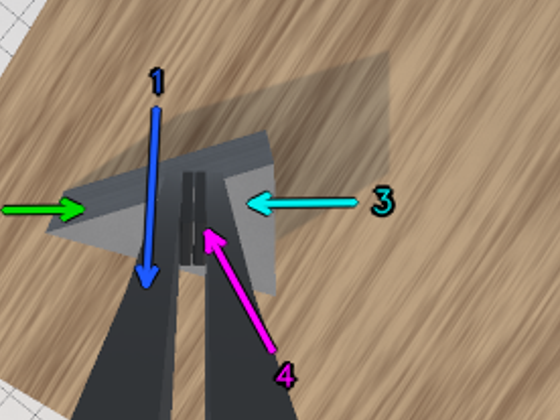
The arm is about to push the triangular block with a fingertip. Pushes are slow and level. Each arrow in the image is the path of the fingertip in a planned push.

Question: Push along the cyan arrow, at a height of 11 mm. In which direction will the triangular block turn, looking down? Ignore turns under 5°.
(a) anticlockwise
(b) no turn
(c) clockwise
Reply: b
